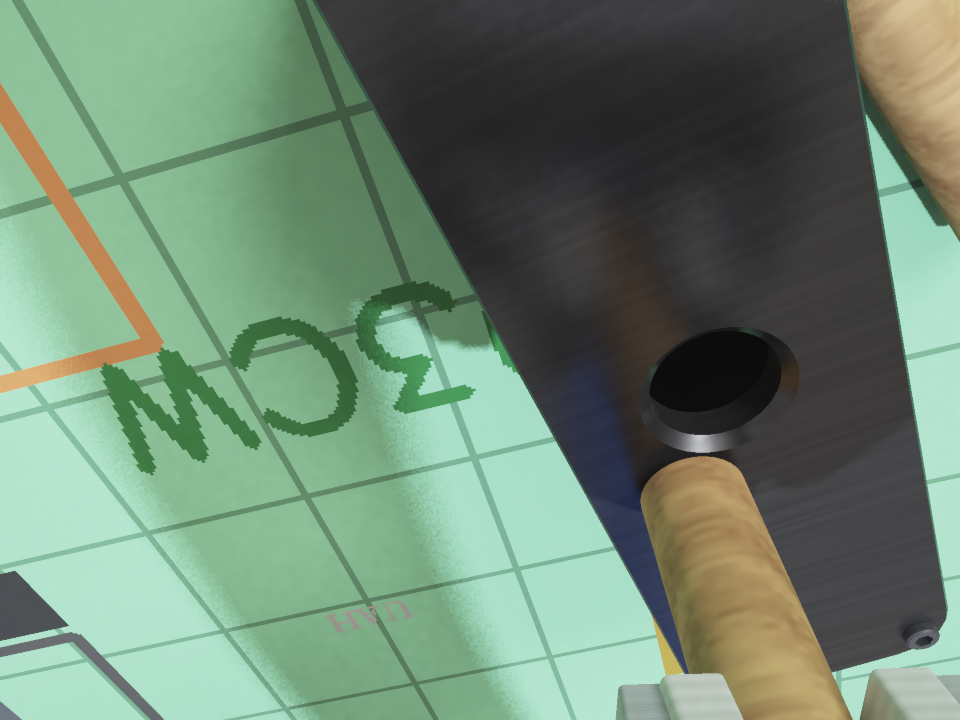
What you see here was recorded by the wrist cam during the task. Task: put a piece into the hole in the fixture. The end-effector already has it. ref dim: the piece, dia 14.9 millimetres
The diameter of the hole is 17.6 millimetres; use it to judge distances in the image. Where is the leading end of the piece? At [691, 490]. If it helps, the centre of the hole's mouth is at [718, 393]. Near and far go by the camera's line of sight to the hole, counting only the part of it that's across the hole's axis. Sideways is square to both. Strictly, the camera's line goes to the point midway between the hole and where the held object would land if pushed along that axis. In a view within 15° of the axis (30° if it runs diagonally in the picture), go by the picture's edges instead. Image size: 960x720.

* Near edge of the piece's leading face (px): [677, 460]
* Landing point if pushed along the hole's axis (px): [688, 484]
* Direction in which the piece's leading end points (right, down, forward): [-0.04, -0.58, 0.81]
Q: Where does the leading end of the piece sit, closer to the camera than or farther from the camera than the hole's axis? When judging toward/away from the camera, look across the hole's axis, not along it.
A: Farther
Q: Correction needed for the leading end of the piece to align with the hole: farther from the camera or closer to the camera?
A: Closer
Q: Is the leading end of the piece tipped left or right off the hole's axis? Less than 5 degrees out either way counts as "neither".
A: neither
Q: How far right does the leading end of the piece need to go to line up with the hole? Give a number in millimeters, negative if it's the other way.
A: 8.4
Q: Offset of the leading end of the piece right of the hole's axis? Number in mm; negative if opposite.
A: -8.4
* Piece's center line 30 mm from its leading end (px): [762, 684]
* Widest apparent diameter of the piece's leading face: 94 px
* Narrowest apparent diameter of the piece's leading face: 63 px
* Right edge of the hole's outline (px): [784, 368]
